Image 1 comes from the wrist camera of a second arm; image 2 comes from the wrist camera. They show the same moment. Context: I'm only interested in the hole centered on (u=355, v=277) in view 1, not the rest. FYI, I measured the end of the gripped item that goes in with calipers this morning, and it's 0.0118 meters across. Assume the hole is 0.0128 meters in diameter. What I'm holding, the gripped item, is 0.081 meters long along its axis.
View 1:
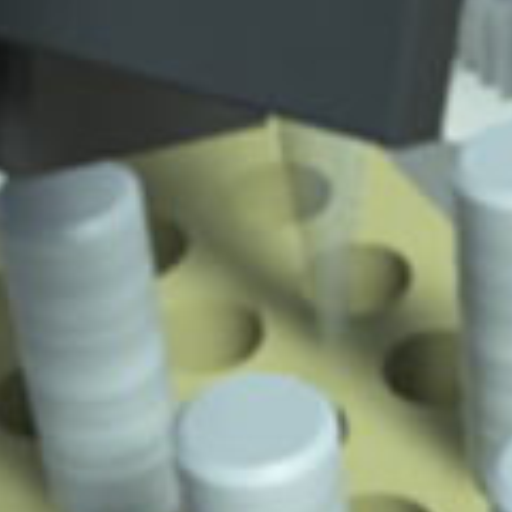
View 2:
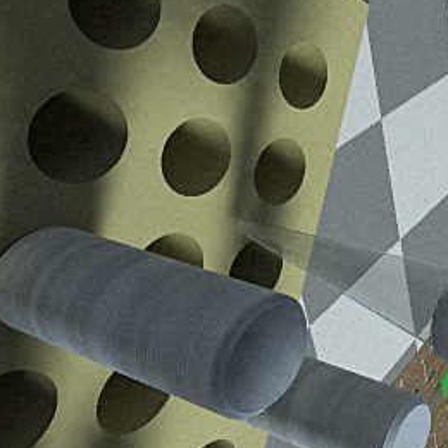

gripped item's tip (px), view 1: [332, 339]
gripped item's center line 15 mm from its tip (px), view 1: [327, 233]
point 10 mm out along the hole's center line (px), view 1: [349, 204]
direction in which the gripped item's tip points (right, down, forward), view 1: [-0.04, 0.66, 0.75]
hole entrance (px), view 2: [281, 171]
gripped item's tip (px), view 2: [241, 224]
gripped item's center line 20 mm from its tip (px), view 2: [331, 261]
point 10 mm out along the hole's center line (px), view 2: [323, 181]
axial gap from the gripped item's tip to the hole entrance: 1.8 mm
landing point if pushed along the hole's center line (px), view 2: [233, 222]
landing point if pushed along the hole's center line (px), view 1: [333, 351]
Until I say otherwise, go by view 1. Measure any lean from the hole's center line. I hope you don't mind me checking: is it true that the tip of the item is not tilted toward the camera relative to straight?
Yes
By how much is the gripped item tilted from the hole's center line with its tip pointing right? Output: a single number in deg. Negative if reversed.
-3
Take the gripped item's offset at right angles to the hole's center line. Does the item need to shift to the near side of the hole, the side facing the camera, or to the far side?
far
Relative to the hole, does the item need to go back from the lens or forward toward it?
Back from the lens, 12.5 mm.
